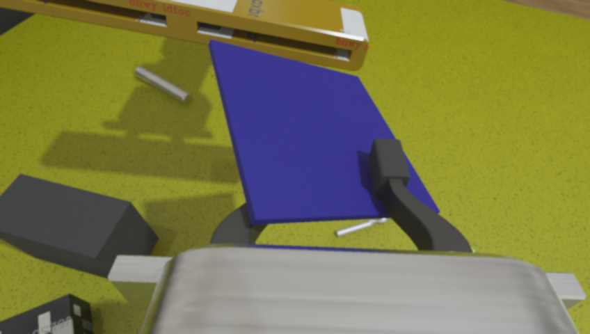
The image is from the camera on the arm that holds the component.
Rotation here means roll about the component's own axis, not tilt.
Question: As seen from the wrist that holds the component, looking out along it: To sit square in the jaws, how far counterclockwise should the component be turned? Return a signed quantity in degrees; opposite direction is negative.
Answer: 26
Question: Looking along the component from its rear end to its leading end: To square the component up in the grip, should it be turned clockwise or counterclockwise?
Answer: Counterclockwise
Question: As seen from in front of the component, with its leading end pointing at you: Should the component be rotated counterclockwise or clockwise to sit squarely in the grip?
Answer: Clockwise
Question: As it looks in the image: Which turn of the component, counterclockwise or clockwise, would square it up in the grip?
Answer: Counterclockwise
